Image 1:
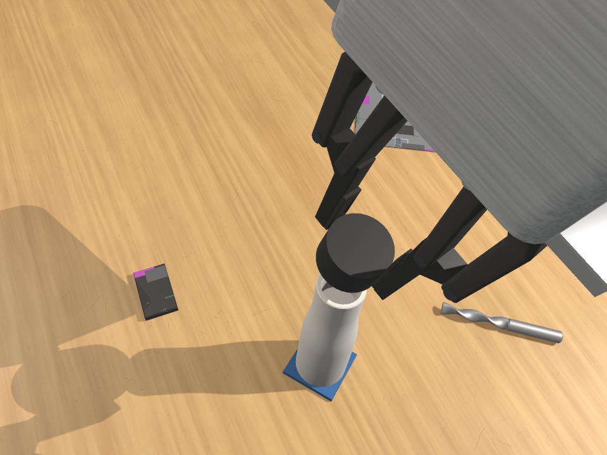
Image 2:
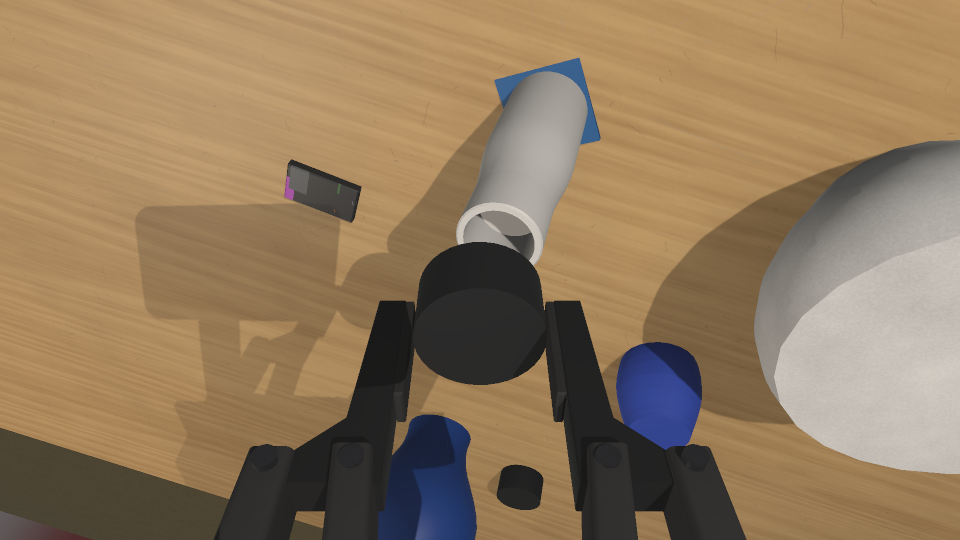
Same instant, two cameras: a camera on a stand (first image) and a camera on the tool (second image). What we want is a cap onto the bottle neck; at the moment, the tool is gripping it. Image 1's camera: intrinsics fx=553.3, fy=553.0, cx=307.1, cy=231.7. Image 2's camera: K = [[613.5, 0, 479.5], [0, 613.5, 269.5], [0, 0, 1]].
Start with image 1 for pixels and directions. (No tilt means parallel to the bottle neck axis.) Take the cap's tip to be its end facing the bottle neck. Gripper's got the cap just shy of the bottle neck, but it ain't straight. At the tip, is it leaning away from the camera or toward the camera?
Away
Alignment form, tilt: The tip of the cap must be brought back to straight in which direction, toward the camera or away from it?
The tip must be brought back 7° toward the camera.
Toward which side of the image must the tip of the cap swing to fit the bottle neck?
Right
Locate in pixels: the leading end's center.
(348, 261)
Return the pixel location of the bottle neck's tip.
(341, 286)
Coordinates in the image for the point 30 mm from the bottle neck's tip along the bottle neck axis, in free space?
(351, 250)
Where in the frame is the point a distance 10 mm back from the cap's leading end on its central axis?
(355, 252)
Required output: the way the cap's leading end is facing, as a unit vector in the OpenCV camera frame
[-0.25, 0.43, 0.87]
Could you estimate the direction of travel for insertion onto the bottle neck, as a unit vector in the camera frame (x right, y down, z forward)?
[-0.09, 0.60, 0.80]
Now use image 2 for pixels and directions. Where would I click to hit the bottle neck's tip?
(498, 241)
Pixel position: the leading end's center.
(480, 291)
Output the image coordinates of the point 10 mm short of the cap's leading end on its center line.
(480, 318)
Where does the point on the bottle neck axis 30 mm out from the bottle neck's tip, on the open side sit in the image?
(471, 313)
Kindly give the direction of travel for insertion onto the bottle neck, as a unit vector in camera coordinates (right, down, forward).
[0.24, -0.60, 0.76]
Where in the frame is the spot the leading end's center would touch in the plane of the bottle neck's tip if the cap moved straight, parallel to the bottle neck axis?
(498, 242)
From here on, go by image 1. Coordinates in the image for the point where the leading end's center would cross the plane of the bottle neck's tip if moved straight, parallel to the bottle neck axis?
(341, 285)
